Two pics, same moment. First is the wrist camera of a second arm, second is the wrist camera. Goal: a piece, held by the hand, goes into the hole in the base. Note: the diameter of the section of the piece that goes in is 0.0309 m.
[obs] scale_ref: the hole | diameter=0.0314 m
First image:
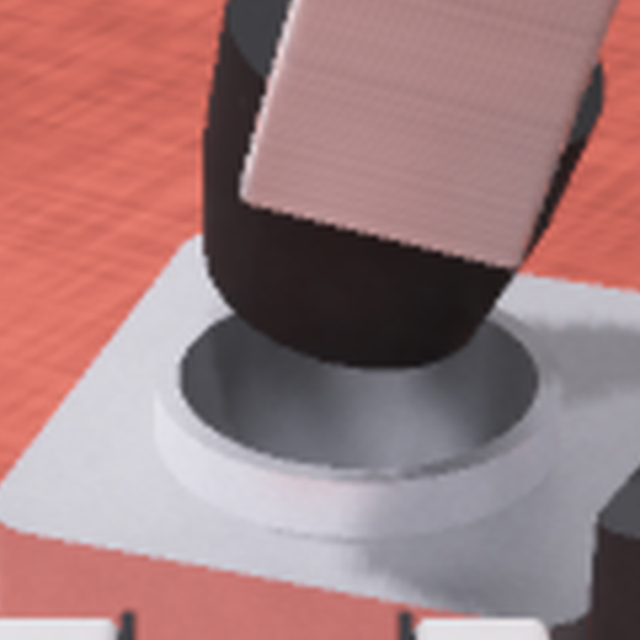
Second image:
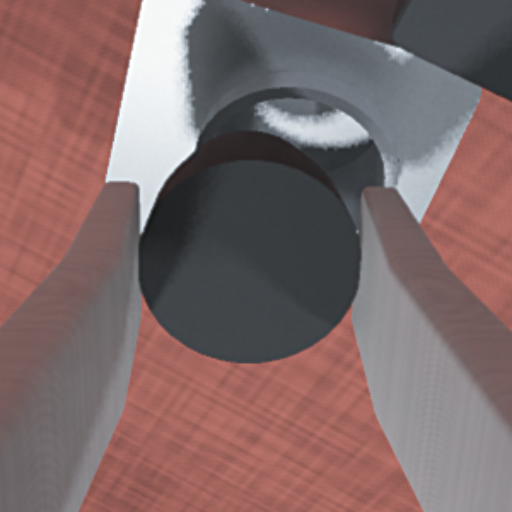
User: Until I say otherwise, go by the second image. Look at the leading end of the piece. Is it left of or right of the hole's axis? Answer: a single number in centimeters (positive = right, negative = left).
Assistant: -0.71

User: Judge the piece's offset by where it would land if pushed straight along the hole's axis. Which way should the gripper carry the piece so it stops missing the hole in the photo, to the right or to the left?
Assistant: It should carry it to the right.

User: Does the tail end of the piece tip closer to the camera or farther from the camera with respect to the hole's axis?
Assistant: closer

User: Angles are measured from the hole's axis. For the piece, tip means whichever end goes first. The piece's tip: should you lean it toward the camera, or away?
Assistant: toward

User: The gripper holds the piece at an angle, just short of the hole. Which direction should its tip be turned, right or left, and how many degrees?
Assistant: Right, 6 degrees

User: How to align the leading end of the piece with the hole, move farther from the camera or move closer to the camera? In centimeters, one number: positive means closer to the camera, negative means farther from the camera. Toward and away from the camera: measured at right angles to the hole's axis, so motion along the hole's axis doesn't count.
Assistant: 0.26

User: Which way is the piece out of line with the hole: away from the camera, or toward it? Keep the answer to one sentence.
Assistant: It is out of line away from the camera.

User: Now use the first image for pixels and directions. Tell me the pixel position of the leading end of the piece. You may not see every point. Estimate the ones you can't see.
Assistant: [344, 276]

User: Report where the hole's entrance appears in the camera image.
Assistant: [358, 374]

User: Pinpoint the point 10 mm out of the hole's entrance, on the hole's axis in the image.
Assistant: [360, 273]

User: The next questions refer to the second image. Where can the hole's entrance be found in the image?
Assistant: [293, 178]

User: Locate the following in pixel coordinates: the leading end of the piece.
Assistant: [246, 201]

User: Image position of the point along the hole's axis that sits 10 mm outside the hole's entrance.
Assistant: [287, 212]

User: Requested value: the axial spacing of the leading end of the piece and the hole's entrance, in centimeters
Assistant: 0.57

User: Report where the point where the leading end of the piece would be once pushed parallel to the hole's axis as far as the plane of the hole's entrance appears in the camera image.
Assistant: [250, 182]

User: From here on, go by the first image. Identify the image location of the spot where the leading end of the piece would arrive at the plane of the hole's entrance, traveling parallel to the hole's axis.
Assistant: [343, 332]
